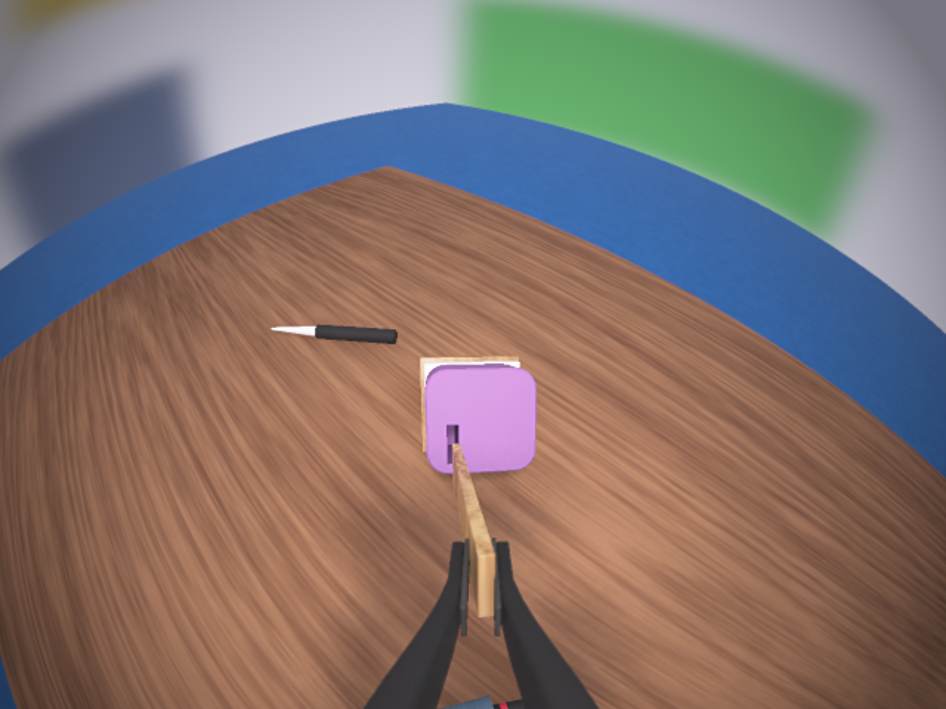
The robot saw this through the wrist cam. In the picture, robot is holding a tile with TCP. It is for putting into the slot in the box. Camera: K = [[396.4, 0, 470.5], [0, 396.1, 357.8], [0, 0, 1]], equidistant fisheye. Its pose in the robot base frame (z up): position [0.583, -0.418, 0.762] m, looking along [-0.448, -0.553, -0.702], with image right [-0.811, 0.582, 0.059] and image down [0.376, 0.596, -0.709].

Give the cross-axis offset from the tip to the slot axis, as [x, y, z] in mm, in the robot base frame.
[-0.8, -1.8, 2.2]

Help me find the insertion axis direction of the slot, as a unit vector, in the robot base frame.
[-0.38, -0.64, -0.67]

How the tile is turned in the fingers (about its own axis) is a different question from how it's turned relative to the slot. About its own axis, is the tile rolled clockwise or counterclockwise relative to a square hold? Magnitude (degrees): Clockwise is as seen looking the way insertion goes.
counterclockwise, 0.1°

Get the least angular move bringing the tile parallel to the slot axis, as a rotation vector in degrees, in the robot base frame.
[0, 0, 0]

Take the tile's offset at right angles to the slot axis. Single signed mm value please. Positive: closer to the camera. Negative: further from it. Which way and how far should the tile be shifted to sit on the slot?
2.9

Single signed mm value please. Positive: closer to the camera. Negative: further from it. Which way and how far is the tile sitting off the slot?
-2.9

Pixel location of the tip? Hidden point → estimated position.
(456, 462)

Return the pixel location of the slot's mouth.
(453, 444)

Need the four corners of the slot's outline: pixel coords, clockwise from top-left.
(446, 424), (458, 424), (459, 463), (447, 464)

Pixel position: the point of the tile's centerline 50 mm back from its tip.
(467, 510)

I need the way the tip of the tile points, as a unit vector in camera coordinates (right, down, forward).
[-0.10, -0.04, 0.99]

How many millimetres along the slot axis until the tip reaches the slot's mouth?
Unclear from this far: probably 7 to 27 mm. A closer look would settle it.

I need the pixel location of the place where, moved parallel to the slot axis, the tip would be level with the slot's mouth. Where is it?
(453, 450)

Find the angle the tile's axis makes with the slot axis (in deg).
0.0°
